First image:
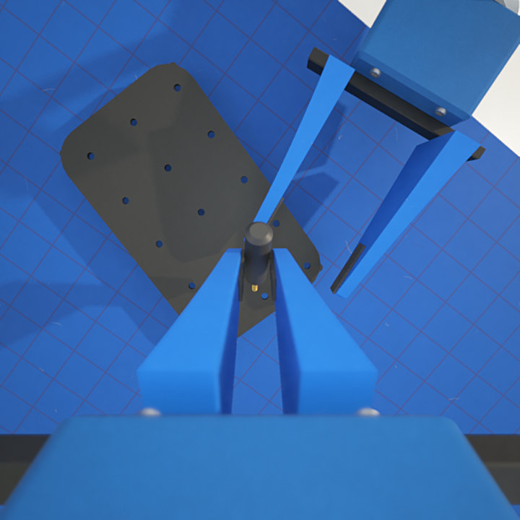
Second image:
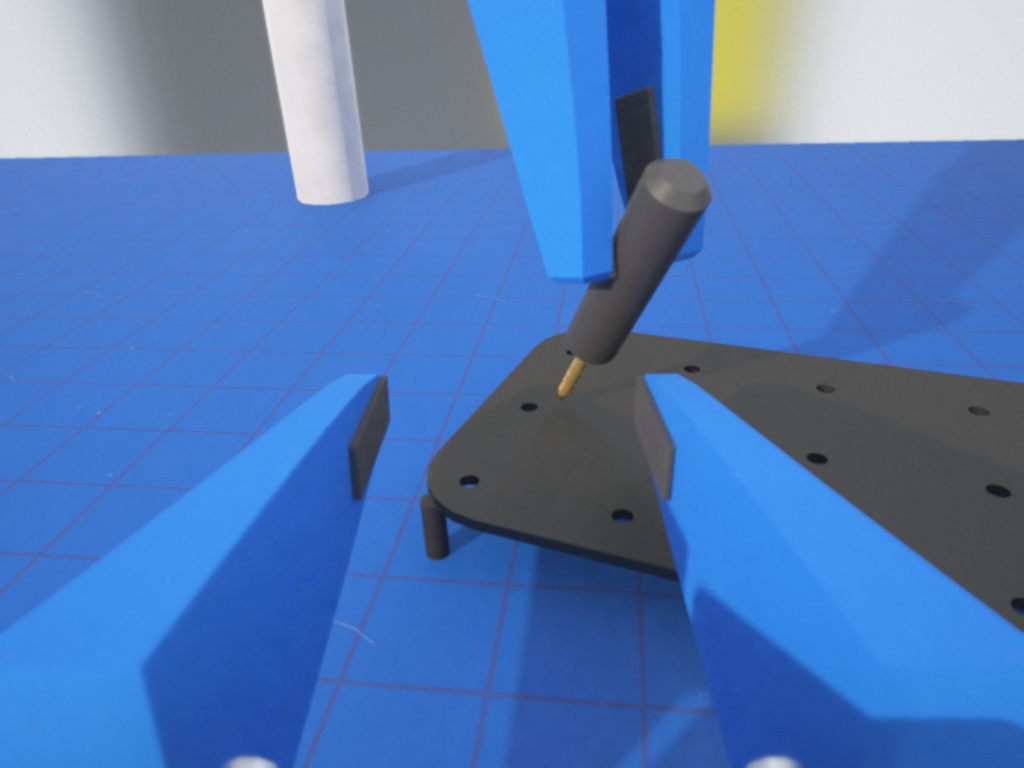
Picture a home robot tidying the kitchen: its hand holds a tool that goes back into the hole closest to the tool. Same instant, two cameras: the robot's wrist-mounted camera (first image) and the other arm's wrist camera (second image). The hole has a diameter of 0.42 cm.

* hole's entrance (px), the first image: [264, 296]
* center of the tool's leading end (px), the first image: [254, 291]
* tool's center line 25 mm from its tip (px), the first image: [255, 275]
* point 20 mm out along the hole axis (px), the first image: [266, 305]
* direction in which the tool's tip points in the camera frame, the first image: [-0.03, 0.46, 0.89]
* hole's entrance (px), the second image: [529, 407]
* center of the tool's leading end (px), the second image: [559, 400]
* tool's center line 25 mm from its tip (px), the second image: [592, 341]
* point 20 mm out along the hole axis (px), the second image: [526, 329]
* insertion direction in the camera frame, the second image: [0.04, 0.88, 0.47]
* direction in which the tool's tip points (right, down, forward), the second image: [-0.22, 0.51, 0.83]
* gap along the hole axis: 1.3 mm
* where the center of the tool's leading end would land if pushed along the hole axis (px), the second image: [559, 405]
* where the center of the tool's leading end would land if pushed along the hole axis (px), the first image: [254, 290]
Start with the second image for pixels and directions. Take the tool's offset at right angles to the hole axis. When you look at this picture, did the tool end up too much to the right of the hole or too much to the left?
right
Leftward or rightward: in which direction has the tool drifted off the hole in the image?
Rightward
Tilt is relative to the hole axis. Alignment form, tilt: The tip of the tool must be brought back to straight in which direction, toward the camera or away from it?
The tip must be brought back 30° toward the camera.
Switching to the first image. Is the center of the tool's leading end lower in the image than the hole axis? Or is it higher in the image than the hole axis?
higher
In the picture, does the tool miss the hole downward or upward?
It misses upward in the picture.
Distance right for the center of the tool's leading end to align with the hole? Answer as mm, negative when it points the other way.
6.3
